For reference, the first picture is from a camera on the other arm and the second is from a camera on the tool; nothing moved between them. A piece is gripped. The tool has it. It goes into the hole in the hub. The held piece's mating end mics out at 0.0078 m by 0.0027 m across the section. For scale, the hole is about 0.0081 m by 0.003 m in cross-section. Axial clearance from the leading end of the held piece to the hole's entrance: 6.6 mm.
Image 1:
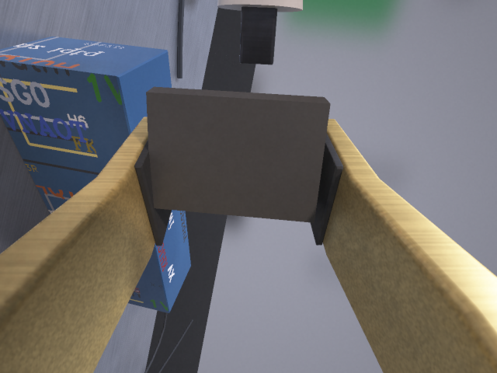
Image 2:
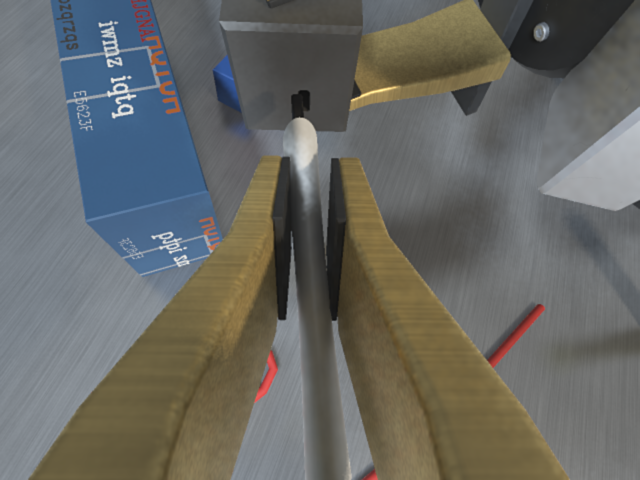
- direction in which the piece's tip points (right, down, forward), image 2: [-0.09, -0.94, 0.33]
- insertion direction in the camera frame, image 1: [-0.06, 0.95, 0.29]

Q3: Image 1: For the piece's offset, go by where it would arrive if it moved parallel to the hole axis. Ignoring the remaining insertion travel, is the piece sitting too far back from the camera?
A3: Yes.

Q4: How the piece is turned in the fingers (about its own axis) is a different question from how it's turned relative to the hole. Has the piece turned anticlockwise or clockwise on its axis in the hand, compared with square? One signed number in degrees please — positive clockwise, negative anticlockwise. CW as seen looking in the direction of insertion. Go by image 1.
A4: 0
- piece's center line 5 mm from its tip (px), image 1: (257, 39)

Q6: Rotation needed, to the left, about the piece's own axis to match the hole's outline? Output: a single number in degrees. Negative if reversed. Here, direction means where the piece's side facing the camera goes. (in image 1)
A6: 0

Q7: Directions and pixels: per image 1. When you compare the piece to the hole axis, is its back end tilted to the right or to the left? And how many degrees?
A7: 1° left

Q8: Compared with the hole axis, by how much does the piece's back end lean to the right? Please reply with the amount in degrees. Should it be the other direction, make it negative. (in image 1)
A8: -1
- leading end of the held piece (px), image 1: (256, 64)
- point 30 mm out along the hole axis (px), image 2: (301, 204)
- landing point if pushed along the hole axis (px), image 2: (297, 82)
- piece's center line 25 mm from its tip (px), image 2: (304, 198)
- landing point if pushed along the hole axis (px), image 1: (254, 93)
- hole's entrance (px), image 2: (303, 101)

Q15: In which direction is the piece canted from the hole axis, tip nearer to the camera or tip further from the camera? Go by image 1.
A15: further

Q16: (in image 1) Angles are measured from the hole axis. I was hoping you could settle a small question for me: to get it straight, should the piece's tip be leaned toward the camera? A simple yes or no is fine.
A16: Yes

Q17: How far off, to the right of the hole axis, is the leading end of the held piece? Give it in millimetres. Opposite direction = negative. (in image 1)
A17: +6.7
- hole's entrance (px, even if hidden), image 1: (226, 92)
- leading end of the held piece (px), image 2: (296, 104)
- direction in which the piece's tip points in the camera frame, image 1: [-0.05, 0.92, 0.38]
